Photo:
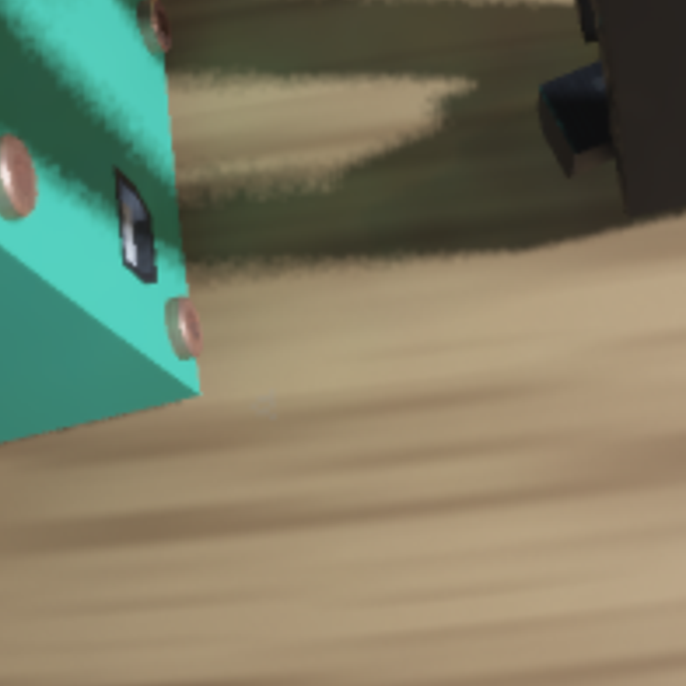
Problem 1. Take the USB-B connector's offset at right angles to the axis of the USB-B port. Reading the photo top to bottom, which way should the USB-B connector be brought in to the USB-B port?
Toward the top
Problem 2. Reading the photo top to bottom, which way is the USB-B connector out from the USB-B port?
Toward the bottom
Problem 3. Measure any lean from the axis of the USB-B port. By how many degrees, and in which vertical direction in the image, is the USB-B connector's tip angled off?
10° down
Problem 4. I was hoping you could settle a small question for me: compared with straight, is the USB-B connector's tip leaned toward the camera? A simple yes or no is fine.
Yes
